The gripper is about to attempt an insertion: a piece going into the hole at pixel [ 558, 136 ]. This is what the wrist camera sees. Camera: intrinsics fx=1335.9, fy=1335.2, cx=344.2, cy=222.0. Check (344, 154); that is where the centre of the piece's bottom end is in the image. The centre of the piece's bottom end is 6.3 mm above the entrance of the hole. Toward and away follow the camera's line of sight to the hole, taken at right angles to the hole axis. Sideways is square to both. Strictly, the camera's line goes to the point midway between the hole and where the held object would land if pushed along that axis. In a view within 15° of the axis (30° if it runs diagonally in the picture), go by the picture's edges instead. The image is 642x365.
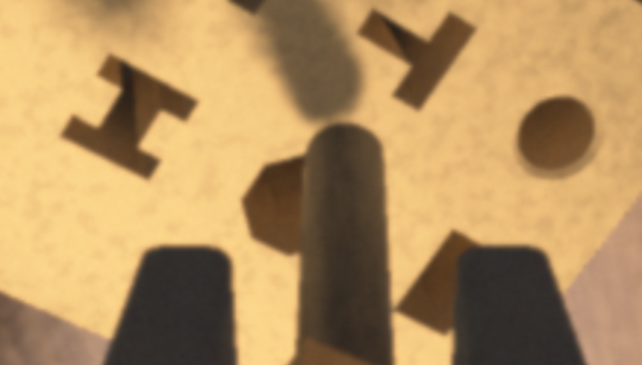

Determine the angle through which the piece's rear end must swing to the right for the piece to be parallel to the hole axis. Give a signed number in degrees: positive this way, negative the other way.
11

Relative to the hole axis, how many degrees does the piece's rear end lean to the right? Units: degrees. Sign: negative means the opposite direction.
-11

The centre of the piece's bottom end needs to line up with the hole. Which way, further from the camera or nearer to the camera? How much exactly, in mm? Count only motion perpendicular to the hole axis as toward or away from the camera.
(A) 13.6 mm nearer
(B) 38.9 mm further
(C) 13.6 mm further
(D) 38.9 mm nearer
C

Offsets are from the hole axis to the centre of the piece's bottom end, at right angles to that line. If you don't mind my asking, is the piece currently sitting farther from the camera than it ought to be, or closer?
closer

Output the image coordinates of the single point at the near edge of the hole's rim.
(541, 104)

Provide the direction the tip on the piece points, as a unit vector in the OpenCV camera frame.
[0.00, -0.53, 0.85]

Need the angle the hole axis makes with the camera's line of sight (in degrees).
30°

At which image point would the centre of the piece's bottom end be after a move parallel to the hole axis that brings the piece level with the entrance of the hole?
(334, 128)

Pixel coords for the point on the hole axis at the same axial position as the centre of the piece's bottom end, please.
(578, 162)
